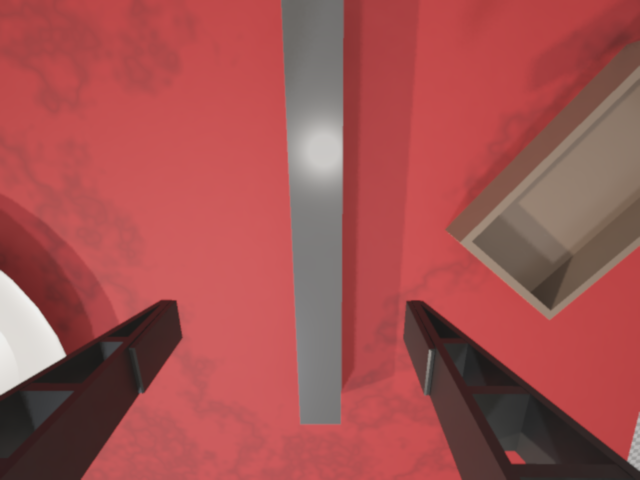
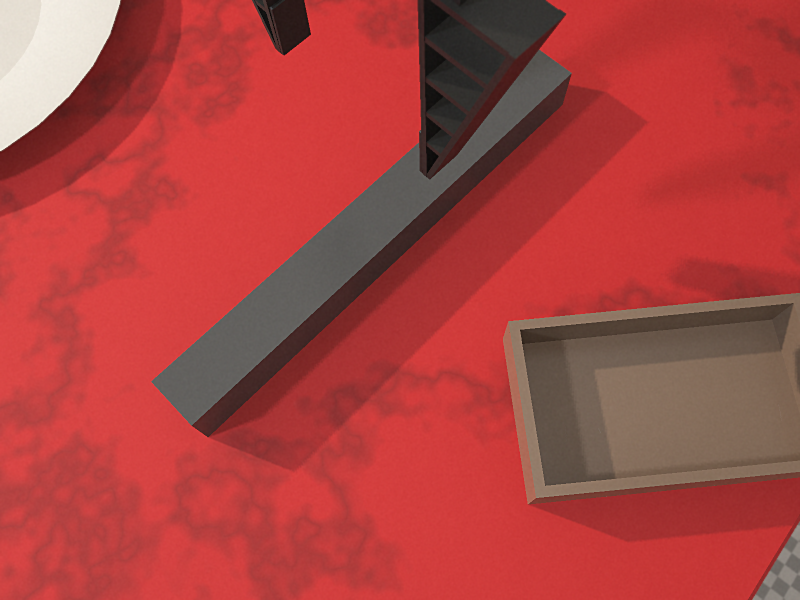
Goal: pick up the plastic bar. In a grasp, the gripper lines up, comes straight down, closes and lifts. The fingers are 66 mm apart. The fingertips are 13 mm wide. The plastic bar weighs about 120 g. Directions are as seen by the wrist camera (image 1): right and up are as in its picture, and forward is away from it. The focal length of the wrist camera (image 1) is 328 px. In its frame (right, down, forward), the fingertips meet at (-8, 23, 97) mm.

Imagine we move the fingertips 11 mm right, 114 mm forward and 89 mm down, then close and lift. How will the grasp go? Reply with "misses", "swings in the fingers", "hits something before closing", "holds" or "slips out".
holds

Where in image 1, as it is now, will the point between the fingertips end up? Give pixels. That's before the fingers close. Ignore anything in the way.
(324, 415)

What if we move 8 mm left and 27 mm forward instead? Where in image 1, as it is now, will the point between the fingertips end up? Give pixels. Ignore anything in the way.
(275, 302)

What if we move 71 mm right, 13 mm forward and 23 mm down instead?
(506, 377)
